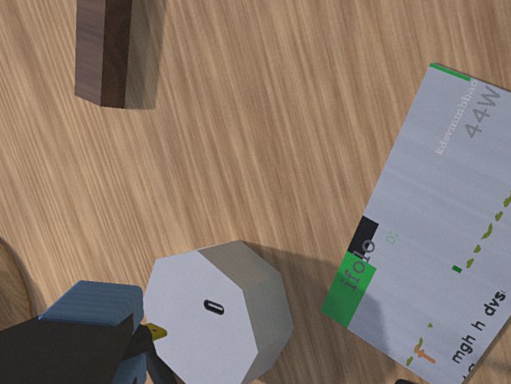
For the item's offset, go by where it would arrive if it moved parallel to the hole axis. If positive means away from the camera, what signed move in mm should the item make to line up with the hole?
+1 mm
